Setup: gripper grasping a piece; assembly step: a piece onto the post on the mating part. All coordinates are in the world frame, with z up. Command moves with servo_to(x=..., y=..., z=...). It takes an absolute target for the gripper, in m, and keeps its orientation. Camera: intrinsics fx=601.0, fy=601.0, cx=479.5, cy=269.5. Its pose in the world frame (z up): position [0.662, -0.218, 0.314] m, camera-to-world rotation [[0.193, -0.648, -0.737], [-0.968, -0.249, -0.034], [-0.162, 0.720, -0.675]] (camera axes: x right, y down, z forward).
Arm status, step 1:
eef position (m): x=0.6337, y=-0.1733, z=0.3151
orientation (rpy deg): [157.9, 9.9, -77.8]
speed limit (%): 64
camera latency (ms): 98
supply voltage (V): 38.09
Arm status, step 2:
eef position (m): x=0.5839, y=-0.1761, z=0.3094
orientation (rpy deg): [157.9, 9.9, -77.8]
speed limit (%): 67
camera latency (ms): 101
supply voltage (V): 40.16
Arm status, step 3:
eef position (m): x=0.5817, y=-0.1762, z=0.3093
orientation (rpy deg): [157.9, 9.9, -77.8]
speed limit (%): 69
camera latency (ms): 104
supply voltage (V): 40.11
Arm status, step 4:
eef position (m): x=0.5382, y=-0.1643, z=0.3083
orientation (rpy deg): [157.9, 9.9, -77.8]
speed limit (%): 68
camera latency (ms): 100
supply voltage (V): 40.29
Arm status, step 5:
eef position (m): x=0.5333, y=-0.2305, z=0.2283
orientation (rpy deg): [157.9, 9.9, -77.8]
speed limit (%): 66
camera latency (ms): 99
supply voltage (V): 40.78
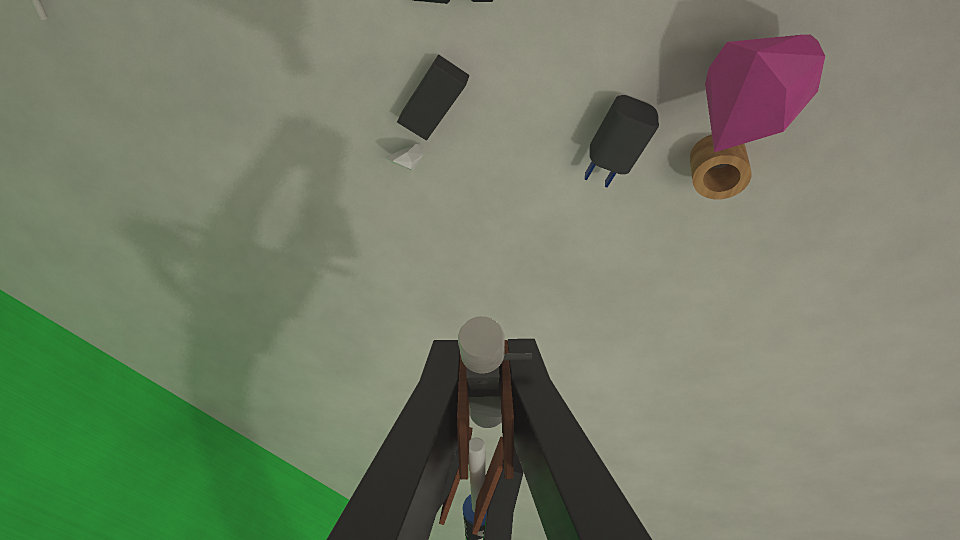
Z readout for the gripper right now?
0.2283
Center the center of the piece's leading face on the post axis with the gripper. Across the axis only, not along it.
servo_to(x=0.5325, y=-0.2268, z=0.2292)
